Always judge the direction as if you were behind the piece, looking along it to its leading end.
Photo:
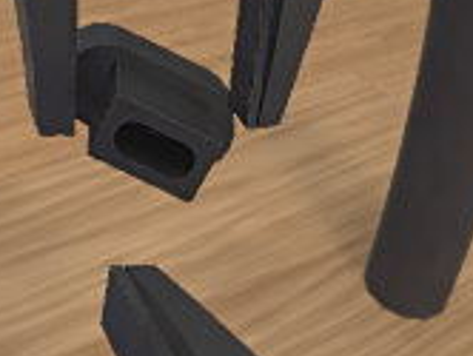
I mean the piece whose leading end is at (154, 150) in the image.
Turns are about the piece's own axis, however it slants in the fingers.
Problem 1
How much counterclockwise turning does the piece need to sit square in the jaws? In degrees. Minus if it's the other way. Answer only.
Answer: -24
